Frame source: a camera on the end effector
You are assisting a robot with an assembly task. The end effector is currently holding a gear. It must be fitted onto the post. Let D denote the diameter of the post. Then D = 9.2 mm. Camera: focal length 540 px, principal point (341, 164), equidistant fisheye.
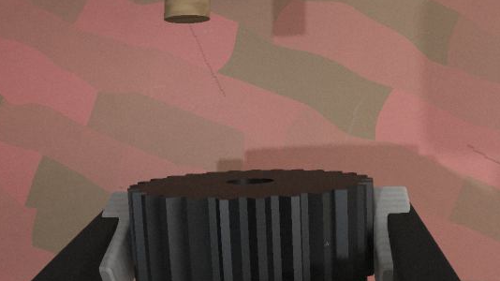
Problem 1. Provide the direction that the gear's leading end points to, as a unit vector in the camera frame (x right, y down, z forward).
[-0.02, -1.00, -0.09]
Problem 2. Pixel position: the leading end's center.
(250, 181)
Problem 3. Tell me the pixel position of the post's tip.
(187, 19)
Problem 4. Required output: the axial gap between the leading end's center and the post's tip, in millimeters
32.1 mm
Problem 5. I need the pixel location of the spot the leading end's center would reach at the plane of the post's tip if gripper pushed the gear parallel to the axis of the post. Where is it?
(246, 17)
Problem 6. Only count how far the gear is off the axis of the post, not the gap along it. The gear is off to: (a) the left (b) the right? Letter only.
b
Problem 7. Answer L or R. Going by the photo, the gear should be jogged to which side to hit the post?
L
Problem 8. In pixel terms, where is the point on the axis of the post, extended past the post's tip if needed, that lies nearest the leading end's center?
(190, 183)
